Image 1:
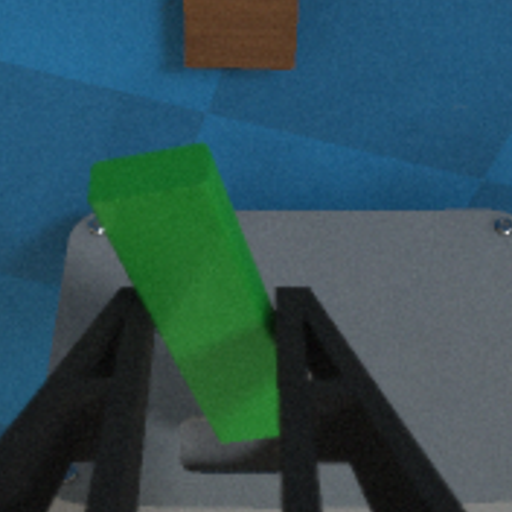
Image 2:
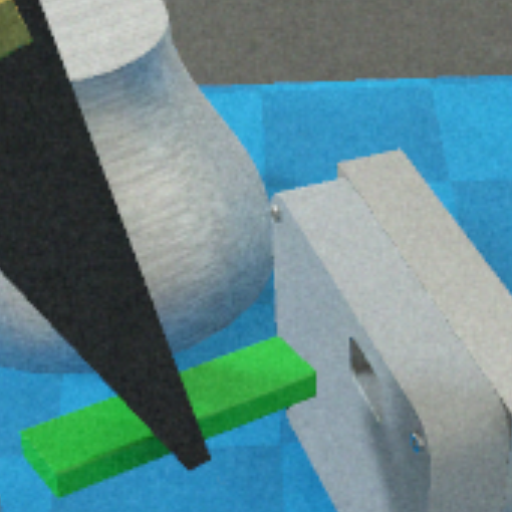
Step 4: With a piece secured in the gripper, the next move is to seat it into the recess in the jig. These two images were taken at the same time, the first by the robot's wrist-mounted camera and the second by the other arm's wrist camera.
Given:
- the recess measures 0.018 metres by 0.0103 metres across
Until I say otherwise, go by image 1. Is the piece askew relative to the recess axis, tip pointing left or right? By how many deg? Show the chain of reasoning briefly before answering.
Tip at (264, 419)
50 mm back along its center line: (167, 214)
If it were straight, that would be at (269, 180)
The difference has a component of 102.2 px left
At about 8.28 px/mm, that's 102.2 / 8.28 = 12.3 mm
Its back end leans asin(12.3 / 50) = 14° that way, so its tip points right
So: Right, 14°

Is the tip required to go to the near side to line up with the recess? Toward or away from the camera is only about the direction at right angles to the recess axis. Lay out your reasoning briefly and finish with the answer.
Image 1: tip at (264, 419), recess at (234, 444)
Image 2: tip at (296, 366), recess at (365, 379)
Let g be the gap along the axis, d the offset away from image 1's camera, and s the offset to the right in image 1
s ≈ 4.6 mm
In image 1 it looks 3.9 mm out along the axis: 0.55 g + 0.83 d - 0.02 s = 3.9
In image 2 it looks 13.1 mm out along the axis: 0.96 g + 0.2 d + 0.21 s = 13.1
Solving: g = 13.5 mm, d = -4.1 mm
So: No
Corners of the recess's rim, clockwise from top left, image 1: (181, 418), (289, 419), (290, 471), (178, 470)
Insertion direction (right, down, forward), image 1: [0.00, 0.81, 0.59]
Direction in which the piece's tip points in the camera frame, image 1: [0.25, 0.73, 0.64]
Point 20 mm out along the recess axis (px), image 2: (274, 403)
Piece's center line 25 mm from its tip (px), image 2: (190, 406)
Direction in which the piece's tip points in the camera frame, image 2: [0.81, -0.39, 0.44]
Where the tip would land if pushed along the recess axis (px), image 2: (357, 350)
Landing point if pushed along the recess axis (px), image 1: (263, 466)
